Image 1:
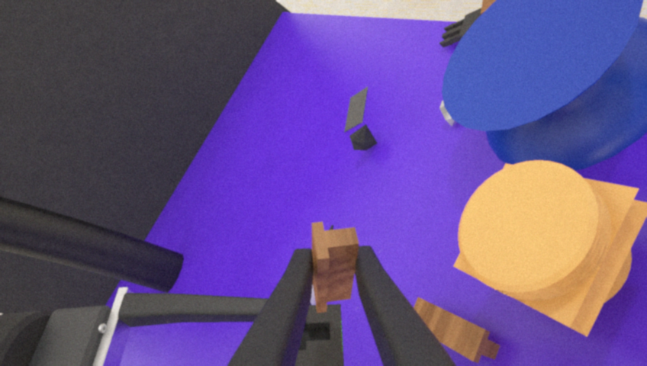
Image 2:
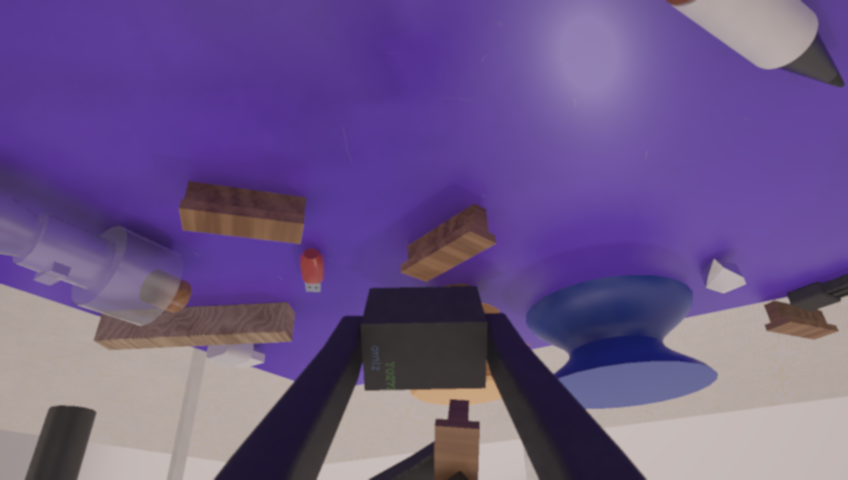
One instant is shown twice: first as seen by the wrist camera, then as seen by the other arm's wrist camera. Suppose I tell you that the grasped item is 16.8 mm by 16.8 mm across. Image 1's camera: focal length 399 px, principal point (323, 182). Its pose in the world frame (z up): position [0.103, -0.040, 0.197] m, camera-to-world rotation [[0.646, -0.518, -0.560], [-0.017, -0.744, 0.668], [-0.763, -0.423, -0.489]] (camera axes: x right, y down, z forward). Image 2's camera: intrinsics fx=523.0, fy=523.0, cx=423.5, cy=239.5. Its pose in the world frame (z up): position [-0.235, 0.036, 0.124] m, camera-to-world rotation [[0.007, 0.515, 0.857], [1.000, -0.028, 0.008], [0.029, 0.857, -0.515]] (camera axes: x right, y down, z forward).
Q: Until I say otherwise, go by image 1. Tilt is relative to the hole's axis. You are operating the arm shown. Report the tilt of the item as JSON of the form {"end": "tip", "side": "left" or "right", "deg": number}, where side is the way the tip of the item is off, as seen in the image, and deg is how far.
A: {"end": "tip", "side": "left", "deg": 3}
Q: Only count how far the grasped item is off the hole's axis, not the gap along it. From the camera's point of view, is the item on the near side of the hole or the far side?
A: The far side.
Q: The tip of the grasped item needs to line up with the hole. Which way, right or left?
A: left
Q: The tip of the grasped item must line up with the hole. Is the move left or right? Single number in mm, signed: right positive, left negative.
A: -12
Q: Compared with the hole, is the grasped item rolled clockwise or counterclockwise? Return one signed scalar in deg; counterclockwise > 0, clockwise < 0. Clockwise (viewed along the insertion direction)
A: 7
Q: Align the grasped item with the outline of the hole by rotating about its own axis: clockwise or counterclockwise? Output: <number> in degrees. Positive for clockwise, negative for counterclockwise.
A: 7
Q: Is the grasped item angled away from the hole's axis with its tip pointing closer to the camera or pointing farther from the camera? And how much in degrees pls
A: 1 degree farther
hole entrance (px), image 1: (312, 331)
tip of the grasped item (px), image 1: (331, 293)
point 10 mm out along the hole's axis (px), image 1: (311, 324)
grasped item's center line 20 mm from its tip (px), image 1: (333, 273)
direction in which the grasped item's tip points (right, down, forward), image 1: [-0.02, 0.66, 0.75]
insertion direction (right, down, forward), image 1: [0.04, 0.66, 0.75]
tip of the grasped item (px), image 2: (458, 413)
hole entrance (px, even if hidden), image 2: (439, 365)
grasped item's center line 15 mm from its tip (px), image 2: (457, 444)
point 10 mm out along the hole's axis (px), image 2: (439, 391)
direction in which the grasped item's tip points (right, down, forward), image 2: [-0.01, -0.94, -0.34]
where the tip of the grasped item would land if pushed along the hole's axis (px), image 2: (458, 349)
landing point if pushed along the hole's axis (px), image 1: (333, 316)
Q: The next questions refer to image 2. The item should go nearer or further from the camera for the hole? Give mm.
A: Nearer, 11 mm.
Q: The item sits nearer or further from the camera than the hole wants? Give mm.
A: Further, 11 mm.
